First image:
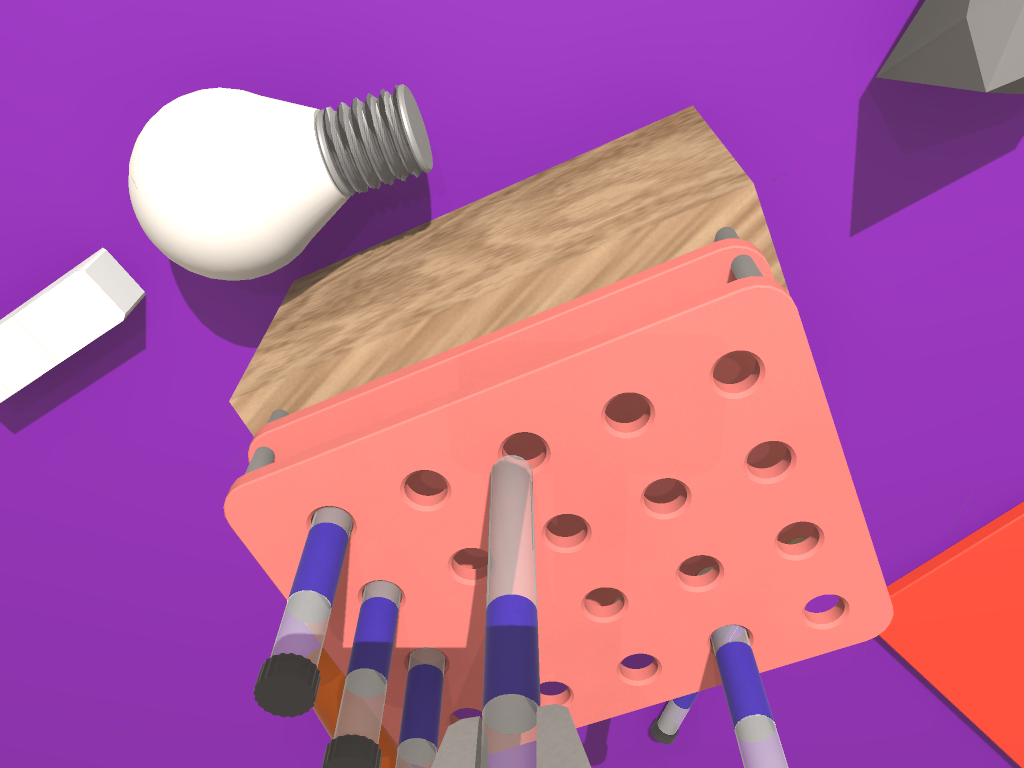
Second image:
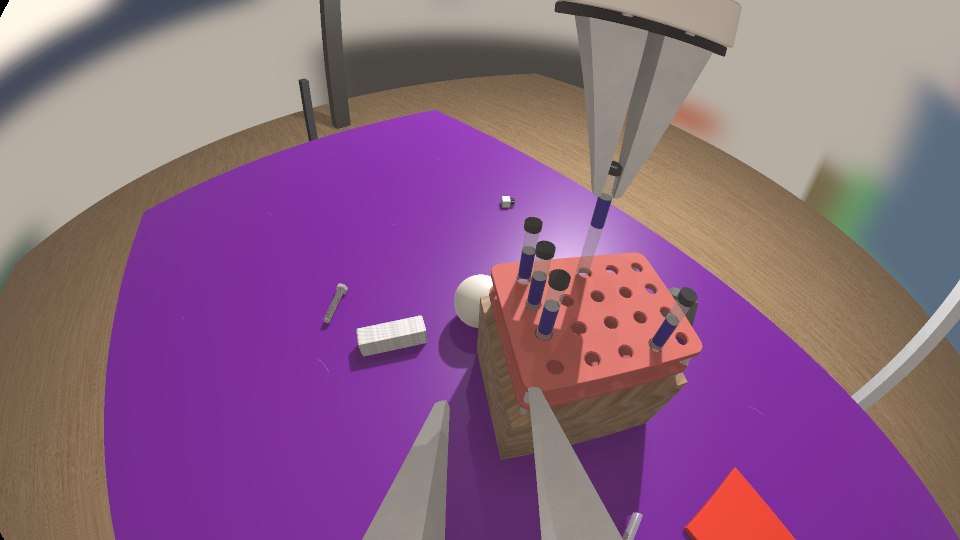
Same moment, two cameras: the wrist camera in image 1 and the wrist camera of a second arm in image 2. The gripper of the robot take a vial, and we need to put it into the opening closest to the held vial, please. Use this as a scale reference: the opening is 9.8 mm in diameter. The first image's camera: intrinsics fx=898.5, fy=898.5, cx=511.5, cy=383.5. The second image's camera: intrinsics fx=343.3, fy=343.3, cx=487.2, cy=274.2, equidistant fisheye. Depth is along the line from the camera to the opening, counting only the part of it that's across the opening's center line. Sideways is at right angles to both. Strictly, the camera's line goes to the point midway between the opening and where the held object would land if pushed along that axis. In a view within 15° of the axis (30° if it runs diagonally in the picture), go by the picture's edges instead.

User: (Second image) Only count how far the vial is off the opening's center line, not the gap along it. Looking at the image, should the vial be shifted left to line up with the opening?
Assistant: No
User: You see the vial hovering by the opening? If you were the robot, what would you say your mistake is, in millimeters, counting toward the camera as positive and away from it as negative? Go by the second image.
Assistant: +3.5 mm
